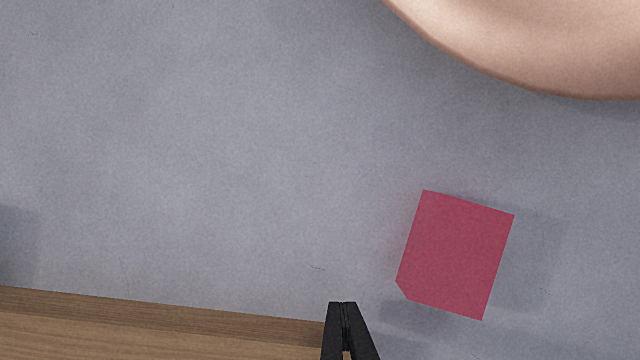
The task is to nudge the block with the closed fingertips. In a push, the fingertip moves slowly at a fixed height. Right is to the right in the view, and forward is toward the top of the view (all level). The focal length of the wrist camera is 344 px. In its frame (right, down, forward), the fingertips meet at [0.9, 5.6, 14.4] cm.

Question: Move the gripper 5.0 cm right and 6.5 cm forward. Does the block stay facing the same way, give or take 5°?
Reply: No.
